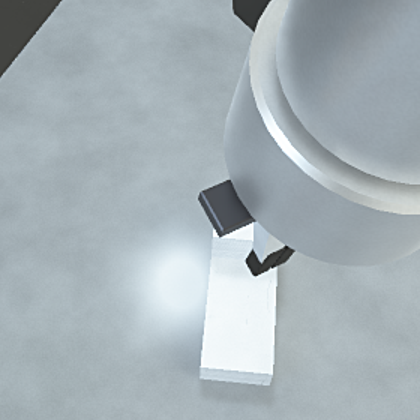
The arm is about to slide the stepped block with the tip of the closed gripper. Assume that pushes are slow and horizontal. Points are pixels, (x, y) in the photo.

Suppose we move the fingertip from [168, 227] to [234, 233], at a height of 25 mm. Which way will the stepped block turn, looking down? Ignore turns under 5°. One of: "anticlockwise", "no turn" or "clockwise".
clockwise
